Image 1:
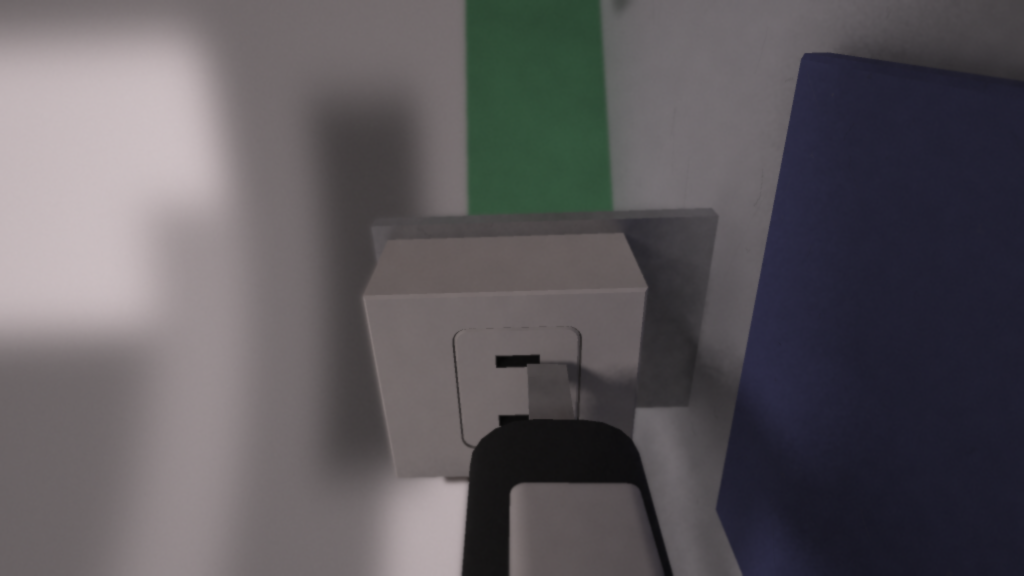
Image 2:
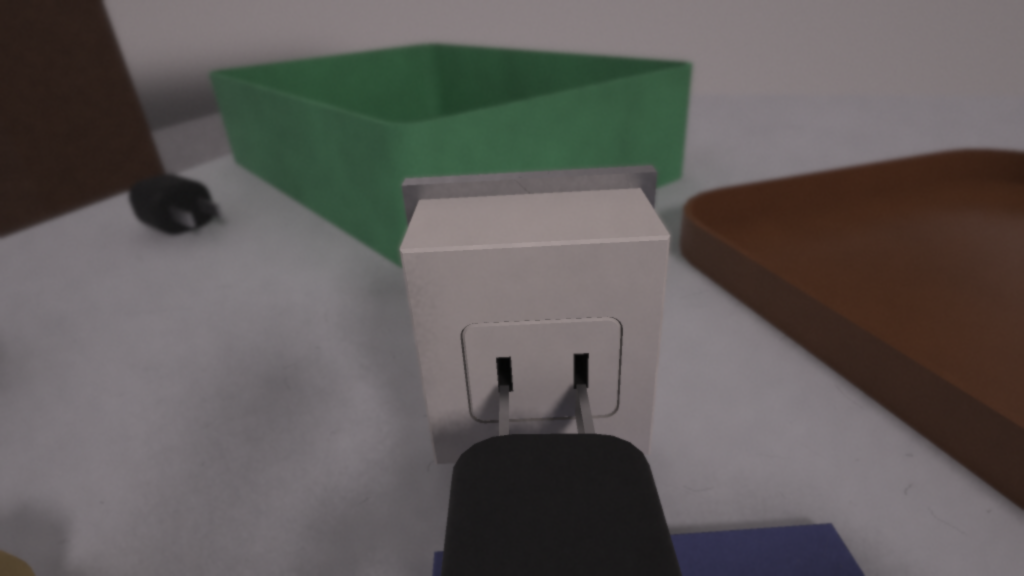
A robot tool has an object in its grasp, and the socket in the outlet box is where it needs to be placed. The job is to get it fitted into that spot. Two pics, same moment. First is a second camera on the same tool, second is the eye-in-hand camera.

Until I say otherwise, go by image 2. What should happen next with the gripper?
Twist the object 3° counterclockwise, as seen from its tail end. Move the object 4.3 mm toward the camera. Then guide it straight in.
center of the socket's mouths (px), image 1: (518, 391)
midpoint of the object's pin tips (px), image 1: (544, 397)
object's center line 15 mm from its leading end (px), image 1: (550, 464)
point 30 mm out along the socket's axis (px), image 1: (522, 549)
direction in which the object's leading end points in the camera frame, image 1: [-0.01, -0.48, 0.88]
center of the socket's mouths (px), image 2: (542, 373)
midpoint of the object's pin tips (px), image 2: (542, 398)
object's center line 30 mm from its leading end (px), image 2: (555, 561)
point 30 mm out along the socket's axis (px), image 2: (556, 528)
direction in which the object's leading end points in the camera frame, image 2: [-0.01, -0.48, 0.88]
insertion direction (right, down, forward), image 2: [-0.01, -0.48, 0.88]
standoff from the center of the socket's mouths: 1.2 mm
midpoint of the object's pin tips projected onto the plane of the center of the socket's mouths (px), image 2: (541, 393)
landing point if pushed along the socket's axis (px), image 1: (544, 392)

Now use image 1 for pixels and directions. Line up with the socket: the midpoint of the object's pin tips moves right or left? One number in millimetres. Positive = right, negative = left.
-4.3

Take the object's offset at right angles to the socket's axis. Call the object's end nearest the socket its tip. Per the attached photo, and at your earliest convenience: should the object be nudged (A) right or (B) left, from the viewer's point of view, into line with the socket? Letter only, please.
B
